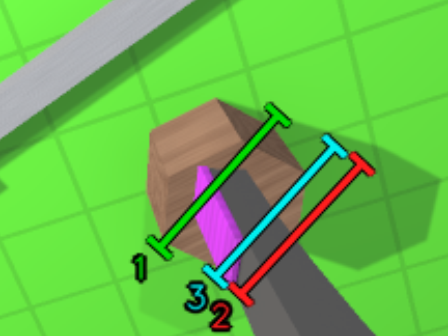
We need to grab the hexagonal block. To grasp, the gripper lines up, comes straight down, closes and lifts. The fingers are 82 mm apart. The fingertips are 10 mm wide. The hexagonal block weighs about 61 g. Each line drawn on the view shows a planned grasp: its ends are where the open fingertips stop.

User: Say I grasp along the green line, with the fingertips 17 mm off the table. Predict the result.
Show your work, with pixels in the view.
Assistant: Open fingertips: (159, 247) and (278, 115)
Way in: clear.
The fingers overlap it by 20 mm from their tips.
Width at the pads: 56 mm
Once gripped, the pads press on it head-on.
Weight: about 61 g
Center of mass: (220, 183), 1 mm horizontally from the middle of where it's gripped
The pads can hold that.
Answer: It's held firmly, and lifts cleanly.
